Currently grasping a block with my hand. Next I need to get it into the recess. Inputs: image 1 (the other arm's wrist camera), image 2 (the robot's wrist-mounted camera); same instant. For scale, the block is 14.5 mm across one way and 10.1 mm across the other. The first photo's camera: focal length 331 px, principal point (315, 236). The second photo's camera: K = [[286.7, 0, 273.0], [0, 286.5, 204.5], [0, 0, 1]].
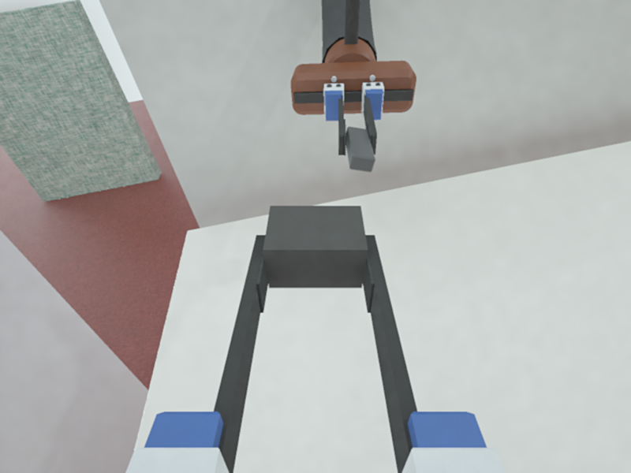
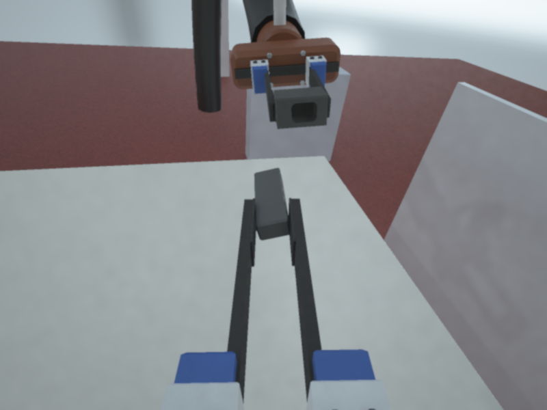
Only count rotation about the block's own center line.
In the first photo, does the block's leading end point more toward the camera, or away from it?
toward
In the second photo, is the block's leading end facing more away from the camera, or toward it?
away
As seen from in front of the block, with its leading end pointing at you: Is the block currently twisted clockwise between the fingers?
yes
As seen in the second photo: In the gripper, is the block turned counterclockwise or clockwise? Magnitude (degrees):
12° counterclockwise
